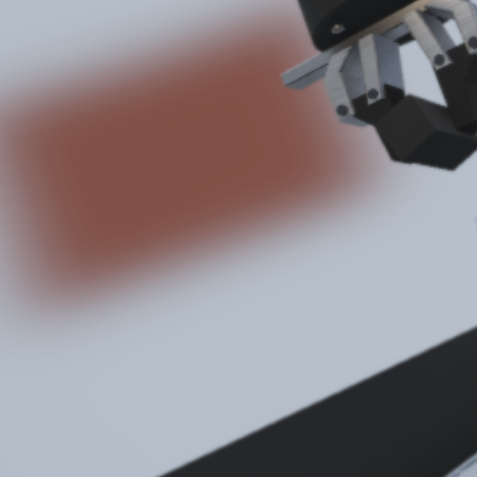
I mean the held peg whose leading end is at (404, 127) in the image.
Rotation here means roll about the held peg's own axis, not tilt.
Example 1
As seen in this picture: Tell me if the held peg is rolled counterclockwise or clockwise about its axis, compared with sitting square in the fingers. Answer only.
Counterclockwise

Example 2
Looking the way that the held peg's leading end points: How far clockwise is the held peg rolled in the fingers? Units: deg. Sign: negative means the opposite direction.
+17

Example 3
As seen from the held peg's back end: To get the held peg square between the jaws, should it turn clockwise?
No

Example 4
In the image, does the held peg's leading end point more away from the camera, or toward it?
Toward

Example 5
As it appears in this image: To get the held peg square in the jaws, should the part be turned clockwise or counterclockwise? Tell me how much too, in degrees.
Clockwise, 17°
